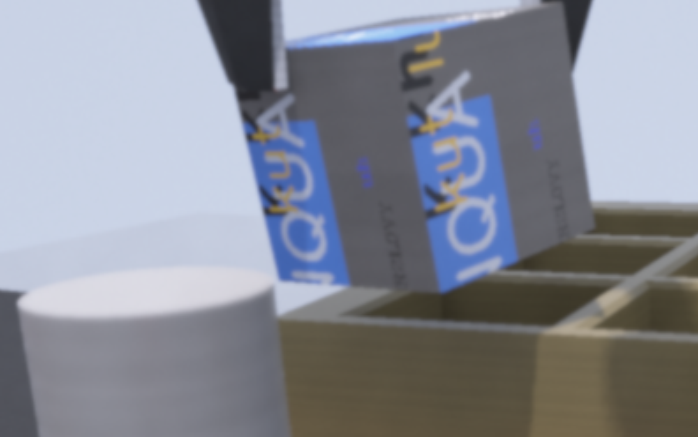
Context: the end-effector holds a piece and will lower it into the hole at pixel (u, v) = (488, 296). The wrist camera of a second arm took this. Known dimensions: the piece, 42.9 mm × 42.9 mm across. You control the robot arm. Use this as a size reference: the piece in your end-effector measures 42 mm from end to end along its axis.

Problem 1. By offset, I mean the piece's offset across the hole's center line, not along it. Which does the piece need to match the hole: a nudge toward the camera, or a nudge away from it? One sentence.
It needs a nudge away from the camera.
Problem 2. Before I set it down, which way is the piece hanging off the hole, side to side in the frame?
Left
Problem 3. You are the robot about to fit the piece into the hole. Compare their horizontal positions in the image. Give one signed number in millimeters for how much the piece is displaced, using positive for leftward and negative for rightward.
+9.5 mm
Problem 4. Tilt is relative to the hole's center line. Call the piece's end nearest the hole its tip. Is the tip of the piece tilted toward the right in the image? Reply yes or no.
yes
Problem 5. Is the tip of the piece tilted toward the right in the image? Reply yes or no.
yes
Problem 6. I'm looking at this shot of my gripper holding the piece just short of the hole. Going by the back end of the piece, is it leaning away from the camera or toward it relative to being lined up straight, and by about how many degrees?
Toward the camera, 3°
